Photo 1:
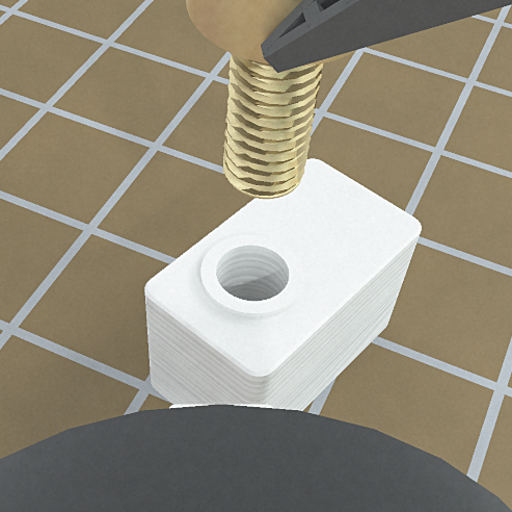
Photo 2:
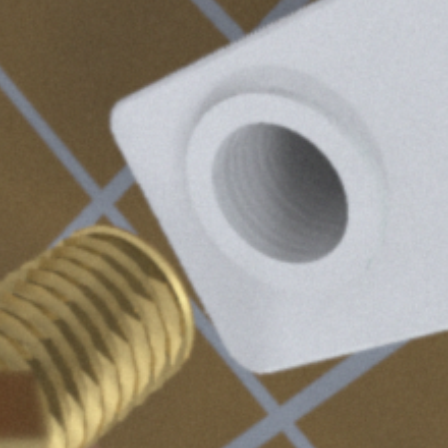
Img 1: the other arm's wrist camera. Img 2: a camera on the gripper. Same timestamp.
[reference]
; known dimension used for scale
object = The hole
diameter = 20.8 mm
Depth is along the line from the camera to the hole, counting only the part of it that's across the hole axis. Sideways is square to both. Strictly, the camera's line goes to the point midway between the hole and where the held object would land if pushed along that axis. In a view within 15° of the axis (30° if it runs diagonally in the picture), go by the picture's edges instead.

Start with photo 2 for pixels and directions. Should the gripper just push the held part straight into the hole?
Yes. It's lined up and straight, so slide it straight in.
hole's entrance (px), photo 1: [252, 272]
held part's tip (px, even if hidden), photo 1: [263, 171]
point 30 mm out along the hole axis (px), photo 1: [261, 192]
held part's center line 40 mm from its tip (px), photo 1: [281, 21]
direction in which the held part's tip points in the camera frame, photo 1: [-0.04, 0.52, 0.85]
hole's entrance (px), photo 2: [277, 193]
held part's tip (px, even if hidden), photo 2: [128, 297]
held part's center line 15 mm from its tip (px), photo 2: [52, 354]
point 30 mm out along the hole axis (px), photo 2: [159, 275]
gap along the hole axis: 37 mm
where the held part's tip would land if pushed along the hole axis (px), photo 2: [276, 193]
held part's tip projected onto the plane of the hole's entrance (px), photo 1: [252, 272]
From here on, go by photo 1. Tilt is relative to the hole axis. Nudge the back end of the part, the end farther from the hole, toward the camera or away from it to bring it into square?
Away from it
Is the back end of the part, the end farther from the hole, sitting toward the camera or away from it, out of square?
Toward the camera
